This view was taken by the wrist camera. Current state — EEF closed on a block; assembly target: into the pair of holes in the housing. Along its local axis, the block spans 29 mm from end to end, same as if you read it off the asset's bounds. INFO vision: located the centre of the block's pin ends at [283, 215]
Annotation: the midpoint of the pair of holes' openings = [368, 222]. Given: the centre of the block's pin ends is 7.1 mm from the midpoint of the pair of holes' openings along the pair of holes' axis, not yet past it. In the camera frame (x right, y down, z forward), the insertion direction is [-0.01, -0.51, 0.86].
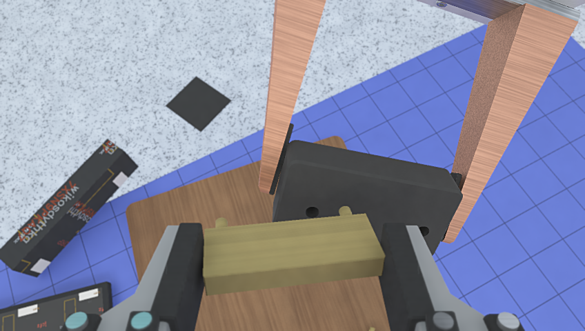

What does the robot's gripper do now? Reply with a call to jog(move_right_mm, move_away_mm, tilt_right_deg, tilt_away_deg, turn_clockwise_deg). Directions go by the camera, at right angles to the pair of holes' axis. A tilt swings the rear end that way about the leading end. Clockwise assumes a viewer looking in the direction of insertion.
jog(30.0, 13.1, -8, -3, 13)
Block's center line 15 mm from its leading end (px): [290, 244]
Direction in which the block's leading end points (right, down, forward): [-0.15, -0.53, 0.83]
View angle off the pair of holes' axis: 39°
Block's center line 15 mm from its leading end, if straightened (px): [283, 243]
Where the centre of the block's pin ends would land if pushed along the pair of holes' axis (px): [284, 203]
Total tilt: 8°
